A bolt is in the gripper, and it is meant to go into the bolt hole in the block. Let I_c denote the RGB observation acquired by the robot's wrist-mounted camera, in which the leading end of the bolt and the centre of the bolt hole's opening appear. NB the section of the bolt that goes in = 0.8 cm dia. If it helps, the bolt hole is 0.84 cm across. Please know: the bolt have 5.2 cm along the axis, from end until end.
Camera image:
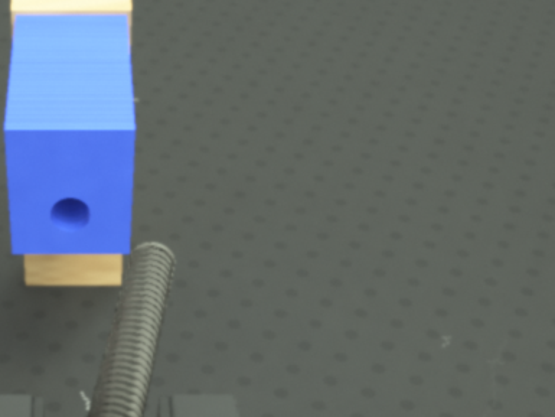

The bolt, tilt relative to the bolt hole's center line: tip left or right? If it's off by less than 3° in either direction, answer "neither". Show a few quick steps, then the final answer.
Tip at [152, 260]
30 mm back along its center line: [123, 382]
If it were straight, that would be at [162, 385]
The difference has a component of 39.0 px left
At about 6.76 px/mm, that's 39.0 / 6.76 = 5.8 mm
Its tail end leans asin(5.8 / 30) = 11° that way, so its tip points right
=> right

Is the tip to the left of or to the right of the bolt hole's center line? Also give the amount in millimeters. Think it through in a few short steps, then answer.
Tip at [152, 260], bolt hole at [70, 214]
Gap along the axis ≈ 38.1 mm
Pushed straight in, it lands at [142, 140]
Its miss has a component of 74.5 px right
Scale that way ≈ 4.95 px/mm
Offset = 74.5 / 4.95 = 15.1 mm
=> right, 15.1 mm

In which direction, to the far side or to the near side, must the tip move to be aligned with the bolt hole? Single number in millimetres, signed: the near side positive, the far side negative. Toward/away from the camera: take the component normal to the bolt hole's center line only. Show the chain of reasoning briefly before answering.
Tip at [152, 260], bolt hole at [70, 214]
Gap along the axis ≈ 38.1 mm
Pushed straight in, it lands at [142, 140]
Its miss has a component of 71.5 px to the near side
Scale that way ≈ 4.31 px/mm
Offset = 71.5 / 4.31 = 16.6 mm
=> -16.6

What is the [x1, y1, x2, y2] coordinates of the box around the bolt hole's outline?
[50, 197, 90, 231]

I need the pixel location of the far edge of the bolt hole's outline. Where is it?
[71, 231]

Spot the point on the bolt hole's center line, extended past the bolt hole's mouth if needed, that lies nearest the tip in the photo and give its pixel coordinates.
[69, 337]

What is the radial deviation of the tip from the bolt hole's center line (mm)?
22.4 mm
